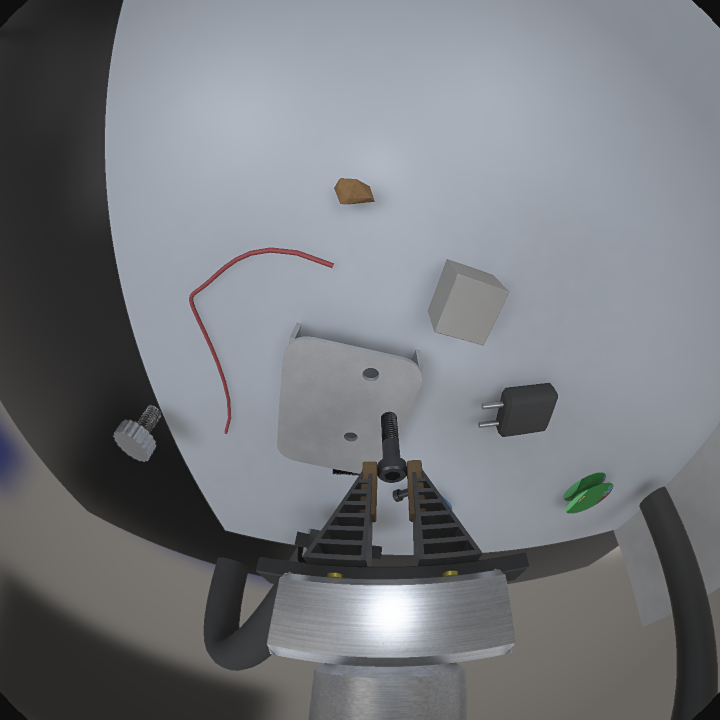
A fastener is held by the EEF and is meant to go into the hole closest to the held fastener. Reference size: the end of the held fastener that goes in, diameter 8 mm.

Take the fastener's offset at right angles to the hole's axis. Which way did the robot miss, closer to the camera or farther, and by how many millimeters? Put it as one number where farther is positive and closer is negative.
+2.3 mm
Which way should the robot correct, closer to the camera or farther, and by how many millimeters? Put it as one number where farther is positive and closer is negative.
-2.3 mm
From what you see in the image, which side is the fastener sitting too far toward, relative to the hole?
The right
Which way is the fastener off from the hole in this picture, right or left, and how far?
Right, 9.7 mm
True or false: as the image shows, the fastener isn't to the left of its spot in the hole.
True
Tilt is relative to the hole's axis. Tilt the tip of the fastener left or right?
Right
